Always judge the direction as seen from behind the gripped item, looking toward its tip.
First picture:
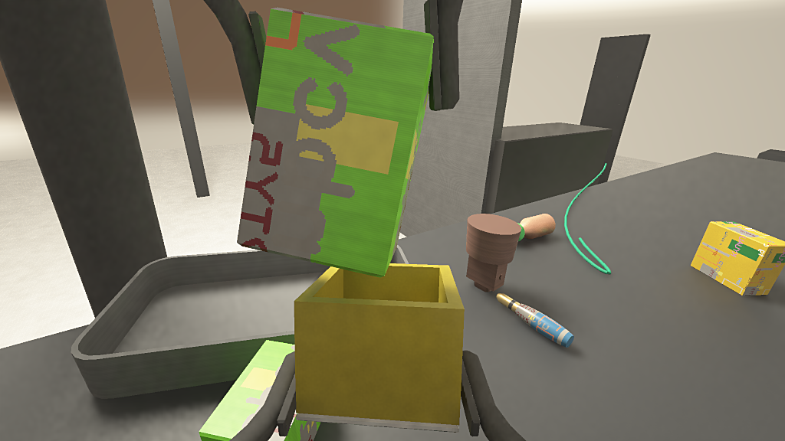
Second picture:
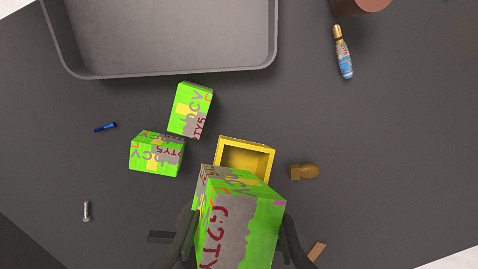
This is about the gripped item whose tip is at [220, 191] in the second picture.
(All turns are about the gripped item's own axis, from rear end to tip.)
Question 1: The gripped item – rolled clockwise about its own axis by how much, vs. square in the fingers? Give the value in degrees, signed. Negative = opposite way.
13
